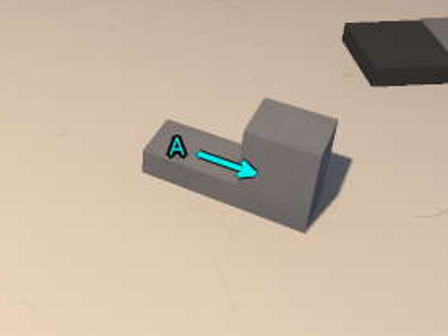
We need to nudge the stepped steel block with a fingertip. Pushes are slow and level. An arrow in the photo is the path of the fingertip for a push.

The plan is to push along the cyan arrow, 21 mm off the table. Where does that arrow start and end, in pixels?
From (199, 154) to (253, 173)

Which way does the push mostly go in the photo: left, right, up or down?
right

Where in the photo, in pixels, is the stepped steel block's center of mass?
(256, 163)

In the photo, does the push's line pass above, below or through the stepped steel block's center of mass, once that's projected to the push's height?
Below it

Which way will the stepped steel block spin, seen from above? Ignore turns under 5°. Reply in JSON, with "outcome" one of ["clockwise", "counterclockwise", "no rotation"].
{"outcome": "counterclockwise"}
